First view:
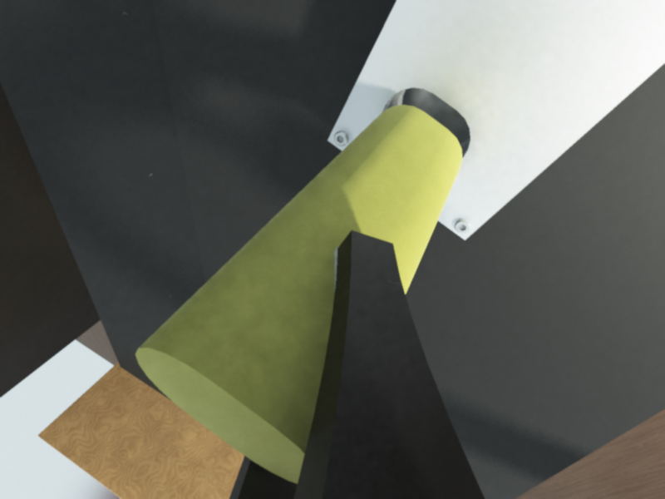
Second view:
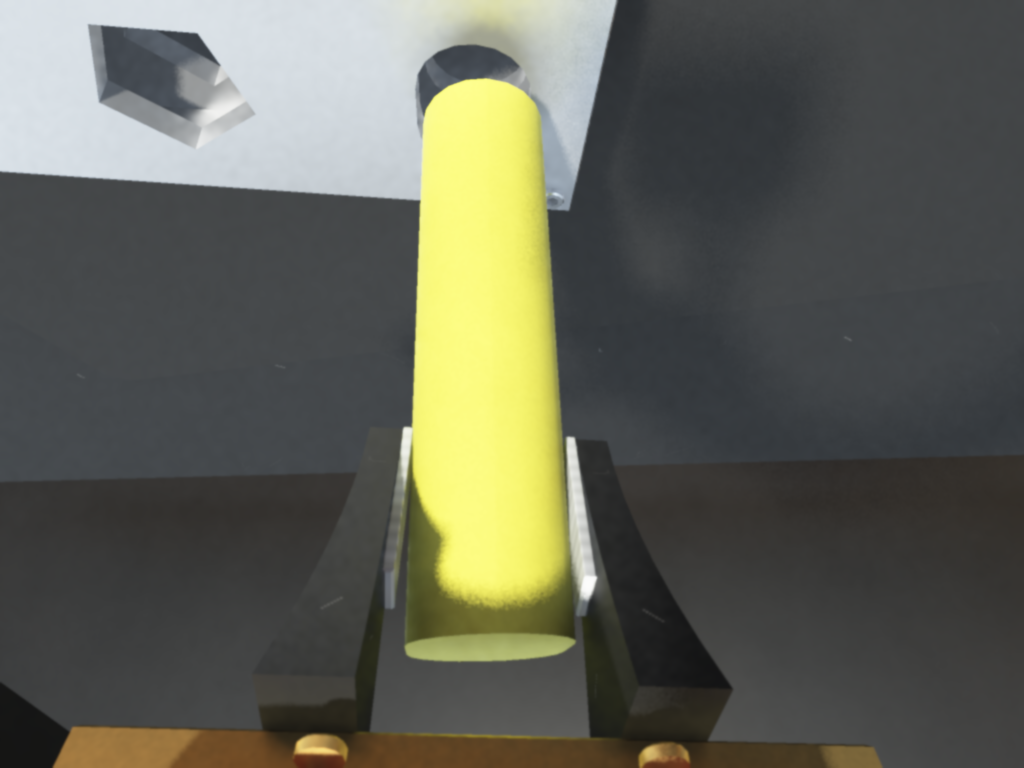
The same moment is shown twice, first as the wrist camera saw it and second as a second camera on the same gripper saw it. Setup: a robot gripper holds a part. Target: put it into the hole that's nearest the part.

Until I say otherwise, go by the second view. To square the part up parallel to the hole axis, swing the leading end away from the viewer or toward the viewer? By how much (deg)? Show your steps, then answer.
If it were straight, the part would be seen about 45° from end-on
It's seen about 45° from end-on
Its tail end leans 45 - 45 = 0°
Answer: 0°
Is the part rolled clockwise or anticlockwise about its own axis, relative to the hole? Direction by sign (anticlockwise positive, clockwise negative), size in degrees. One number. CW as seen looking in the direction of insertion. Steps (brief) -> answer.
Across its leading end, its midline runs from (423, 141) to (538, 148)
Matched to the hole, that would run from (423, 143) to (538, 147)
So it's rolled about 1° clockwise
Answer: -1
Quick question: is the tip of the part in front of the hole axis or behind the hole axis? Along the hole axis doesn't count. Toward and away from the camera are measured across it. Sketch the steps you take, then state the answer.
The second view: leading end at (481, 145), hole at (472, 111)
The first view: leading end at (414, 149), hole at (423, 132)
Let g be the gap along the axis, d the offset away from the second view's camera, and s the offset to the right in the second view
s ≈ 2.4 mm
In the second view it looks 6.7 mm out along the axis: 0.68 g + 0.73 d - 0.01 s = 6.7
In the first view it looks 1.2 mm across the axis (right is positive): -1.0 d + 0.01 s = 1.2
Solving: g = 11.2 mm, d = -1.2 mm
Answer: In front
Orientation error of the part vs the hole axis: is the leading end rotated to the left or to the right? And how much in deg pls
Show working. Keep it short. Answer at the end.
Leading end at (481, 145)
50 mm back along its center line: (484, 342)
If it were straight, that would be at (470, 344)
The difference has a component of 13.8 px to the right
At about 5.34 px/mm, that's 13.8 / 5.34 = 2.6 mm
Its tail end leans asin(2.6 / 50) = 3° that way, so its leading end points to the left
Answer: Left, 3°
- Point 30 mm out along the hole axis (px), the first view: (400, 162)
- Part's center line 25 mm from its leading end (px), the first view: (391, 182)
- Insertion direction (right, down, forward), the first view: [0.43, -0.56, 0.71]
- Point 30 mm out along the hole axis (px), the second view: (465, 216)
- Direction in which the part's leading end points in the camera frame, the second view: [-0.03, -0.89, 0.45]
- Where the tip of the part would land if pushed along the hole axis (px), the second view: (483, 108)
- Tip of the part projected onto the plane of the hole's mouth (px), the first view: (422, 139)
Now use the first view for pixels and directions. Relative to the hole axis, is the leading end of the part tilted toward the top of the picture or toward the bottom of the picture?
Up
